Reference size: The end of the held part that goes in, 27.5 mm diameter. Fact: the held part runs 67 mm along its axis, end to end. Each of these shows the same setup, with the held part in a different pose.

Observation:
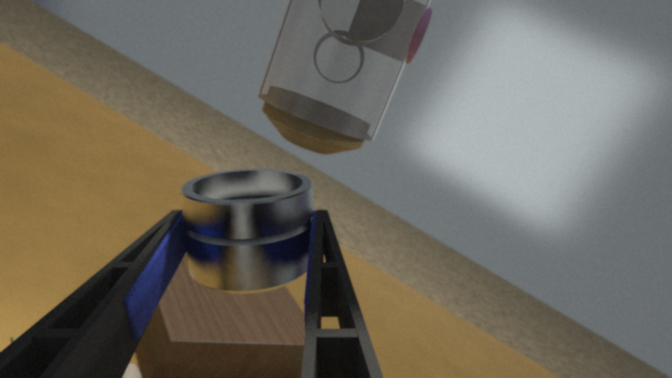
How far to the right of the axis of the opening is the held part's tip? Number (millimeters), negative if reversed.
16

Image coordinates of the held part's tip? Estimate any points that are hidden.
(306, 144)

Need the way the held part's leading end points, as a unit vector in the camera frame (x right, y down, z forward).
[-0.36, 0.90, 0.24]

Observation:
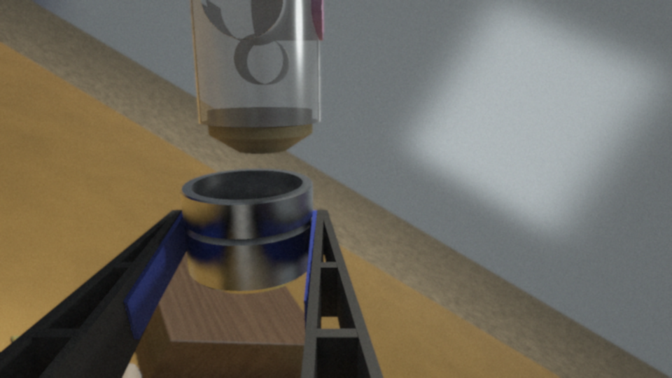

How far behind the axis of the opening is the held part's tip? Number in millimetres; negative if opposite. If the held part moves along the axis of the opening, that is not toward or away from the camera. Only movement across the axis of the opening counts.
4

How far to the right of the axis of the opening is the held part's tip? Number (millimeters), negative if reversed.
4

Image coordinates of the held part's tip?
(262, 150)

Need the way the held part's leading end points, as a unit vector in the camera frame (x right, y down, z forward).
[0.00, 0.97, 0.24]
